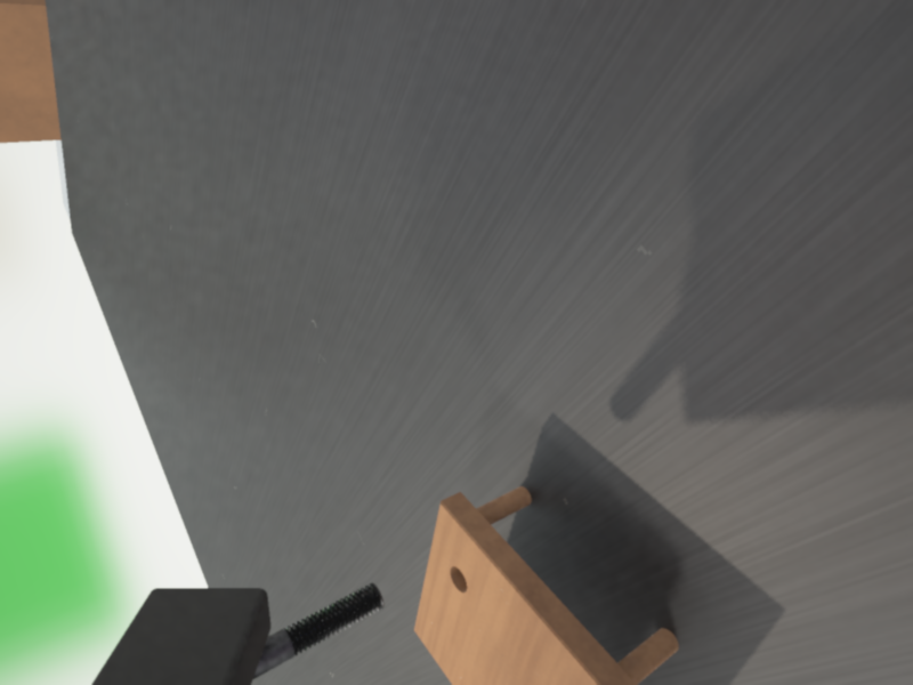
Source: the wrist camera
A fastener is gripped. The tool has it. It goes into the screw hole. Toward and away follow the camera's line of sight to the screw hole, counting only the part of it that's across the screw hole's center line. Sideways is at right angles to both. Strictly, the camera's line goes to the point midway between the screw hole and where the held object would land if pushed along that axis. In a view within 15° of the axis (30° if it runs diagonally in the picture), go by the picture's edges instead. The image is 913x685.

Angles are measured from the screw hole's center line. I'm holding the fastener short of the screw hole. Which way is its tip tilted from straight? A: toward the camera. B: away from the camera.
A
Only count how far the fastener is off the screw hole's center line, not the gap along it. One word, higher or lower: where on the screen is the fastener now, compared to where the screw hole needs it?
higher
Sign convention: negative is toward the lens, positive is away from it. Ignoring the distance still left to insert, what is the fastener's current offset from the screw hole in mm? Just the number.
-5
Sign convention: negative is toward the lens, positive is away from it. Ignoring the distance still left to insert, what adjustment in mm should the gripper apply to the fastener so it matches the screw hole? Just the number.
5
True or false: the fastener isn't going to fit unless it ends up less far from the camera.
False
